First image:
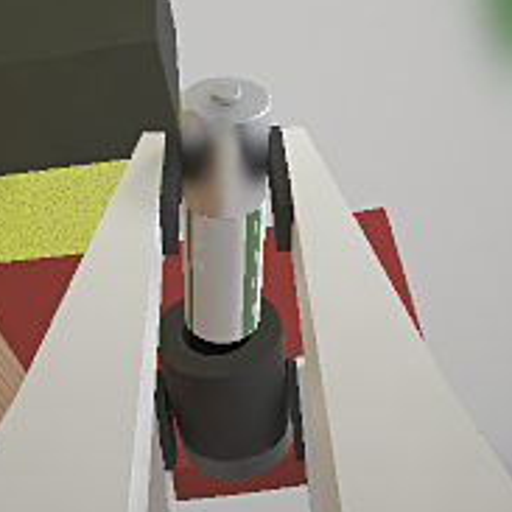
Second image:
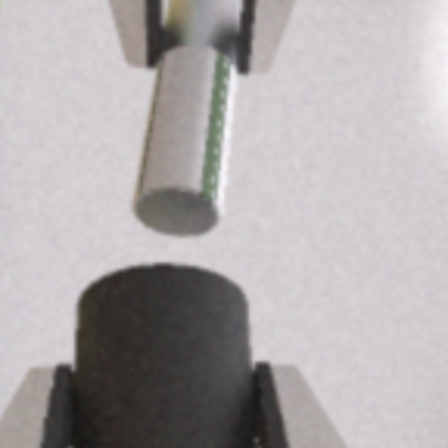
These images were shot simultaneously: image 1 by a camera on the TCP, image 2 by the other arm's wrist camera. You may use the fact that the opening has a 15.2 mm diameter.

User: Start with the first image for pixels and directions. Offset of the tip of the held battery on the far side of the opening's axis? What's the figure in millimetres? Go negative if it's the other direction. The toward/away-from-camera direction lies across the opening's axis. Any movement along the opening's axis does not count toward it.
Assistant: -9.0
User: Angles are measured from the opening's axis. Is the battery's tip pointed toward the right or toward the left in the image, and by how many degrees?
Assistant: Toward the left, 7.1°
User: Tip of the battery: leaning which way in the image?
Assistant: Left
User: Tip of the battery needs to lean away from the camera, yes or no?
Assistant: No
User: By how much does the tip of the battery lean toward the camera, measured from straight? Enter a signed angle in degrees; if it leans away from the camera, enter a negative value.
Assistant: -3.1°
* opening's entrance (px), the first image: [217, 329]
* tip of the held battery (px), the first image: [222, 316]
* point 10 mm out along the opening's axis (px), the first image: [211, 296]
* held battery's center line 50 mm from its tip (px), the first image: [225, 97]
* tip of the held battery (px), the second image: [176, 214]
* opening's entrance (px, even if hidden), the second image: [162, 310]
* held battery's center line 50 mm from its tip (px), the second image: [205, 6]
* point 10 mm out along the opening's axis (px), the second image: [162, 258]
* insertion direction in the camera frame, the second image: [0.01, 0.82, -0.57]
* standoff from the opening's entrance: 12.6 mm
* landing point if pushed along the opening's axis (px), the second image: [177, 280]
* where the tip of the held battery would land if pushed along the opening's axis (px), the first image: [229, 359]
